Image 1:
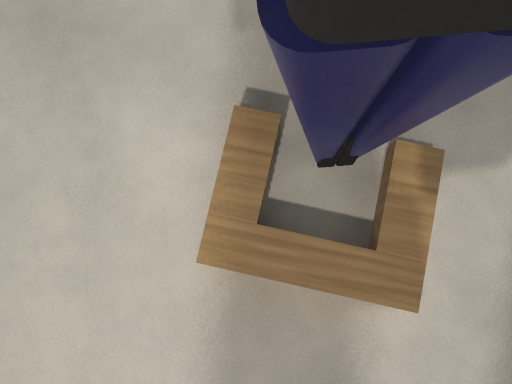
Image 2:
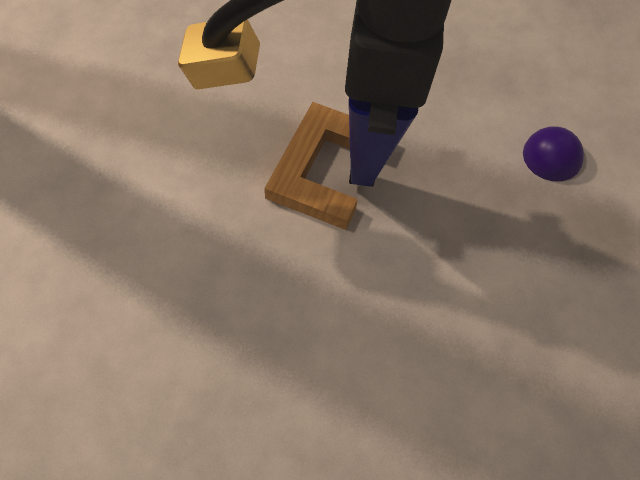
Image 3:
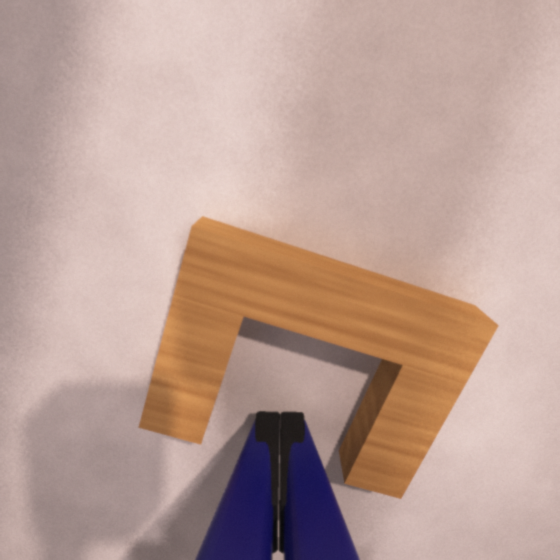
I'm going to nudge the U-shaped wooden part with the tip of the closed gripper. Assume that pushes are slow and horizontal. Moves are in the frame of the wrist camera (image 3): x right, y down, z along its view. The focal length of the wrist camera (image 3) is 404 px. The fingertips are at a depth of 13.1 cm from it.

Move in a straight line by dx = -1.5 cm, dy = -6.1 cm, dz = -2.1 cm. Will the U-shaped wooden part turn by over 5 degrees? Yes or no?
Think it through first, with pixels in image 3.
The push goes from (279, 433) to (224, 237).
In image 3, it goes mostly up.
The center of mass is at (314, 349).
The push's line passes left of the center of mass.
Pushing up, left of the center of mass, turns it clockwise.
Answer: Yes

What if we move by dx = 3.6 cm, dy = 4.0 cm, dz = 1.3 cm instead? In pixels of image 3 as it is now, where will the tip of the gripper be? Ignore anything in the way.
(381, 531)

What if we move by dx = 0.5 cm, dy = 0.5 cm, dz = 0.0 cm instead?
(295, 449)

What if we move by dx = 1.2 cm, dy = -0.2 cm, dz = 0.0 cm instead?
(316, 425)
